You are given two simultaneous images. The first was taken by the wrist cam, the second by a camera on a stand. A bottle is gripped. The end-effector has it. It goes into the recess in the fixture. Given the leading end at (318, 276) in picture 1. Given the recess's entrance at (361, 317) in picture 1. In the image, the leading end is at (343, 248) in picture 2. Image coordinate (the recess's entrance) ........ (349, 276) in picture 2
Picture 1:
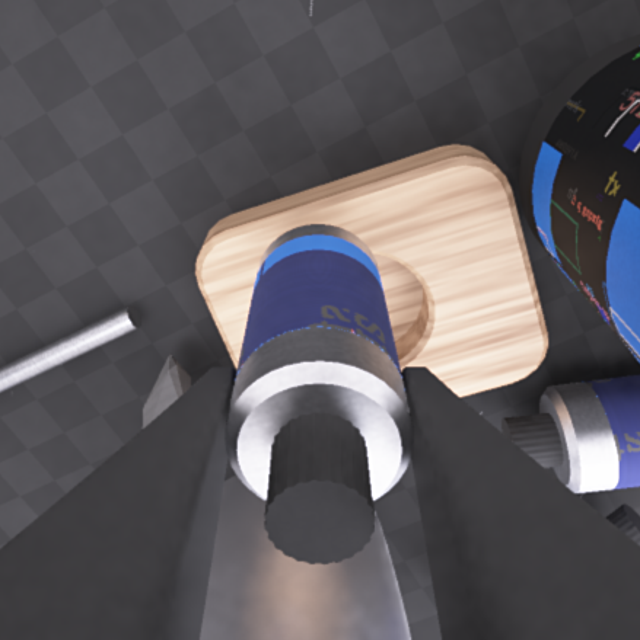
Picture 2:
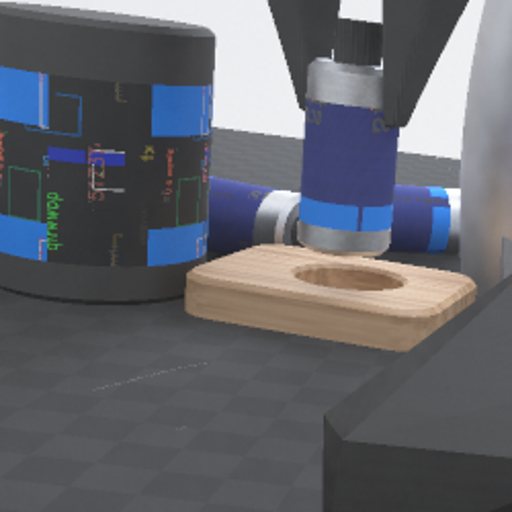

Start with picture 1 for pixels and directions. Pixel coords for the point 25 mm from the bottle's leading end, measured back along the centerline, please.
(318, 338)
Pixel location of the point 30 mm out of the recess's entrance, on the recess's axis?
(371, 392)
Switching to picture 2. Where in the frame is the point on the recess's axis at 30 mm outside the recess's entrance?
(357, 182)
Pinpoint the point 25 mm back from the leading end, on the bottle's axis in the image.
(349, 164)
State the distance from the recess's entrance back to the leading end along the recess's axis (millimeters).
12.7 mm
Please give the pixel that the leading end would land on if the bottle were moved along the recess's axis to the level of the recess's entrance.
(340, 290)
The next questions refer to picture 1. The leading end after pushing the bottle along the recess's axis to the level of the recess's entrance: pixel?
(317, 252)
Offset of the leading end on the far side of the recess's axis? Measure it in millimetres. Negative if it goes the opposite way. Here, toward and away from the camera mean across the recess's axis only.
-18.5
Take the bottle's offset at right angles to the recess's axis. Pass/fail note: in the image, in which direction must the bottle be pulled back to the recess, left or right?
Right
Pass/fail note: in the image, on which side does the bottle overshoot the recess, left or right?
Left
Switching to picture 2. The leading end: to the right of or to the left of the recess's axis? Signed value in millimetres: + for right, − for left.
-2.6
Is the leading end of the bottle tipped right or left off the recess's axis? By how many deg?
0.0 degrees
